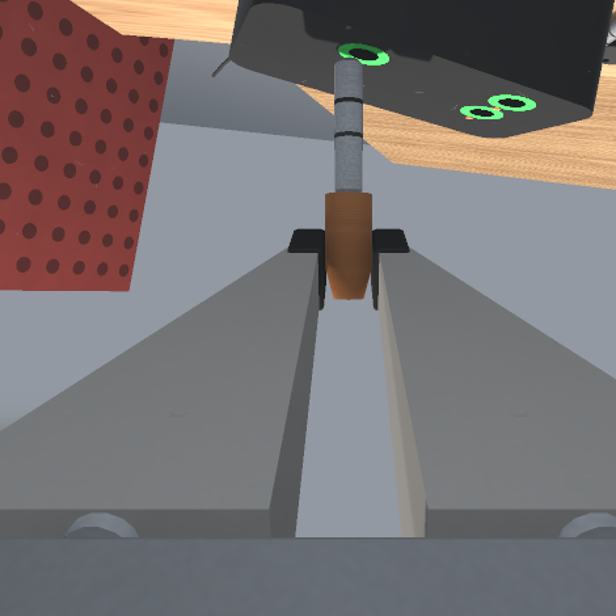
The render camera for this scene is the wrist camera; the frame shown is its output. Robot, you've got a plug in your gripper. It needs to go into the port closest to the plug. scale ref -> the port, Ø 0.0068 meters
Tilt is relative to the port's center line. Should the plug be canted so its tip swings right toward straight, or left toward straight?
Right
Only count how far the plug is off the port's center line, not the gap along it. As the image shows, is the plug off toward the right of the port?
No
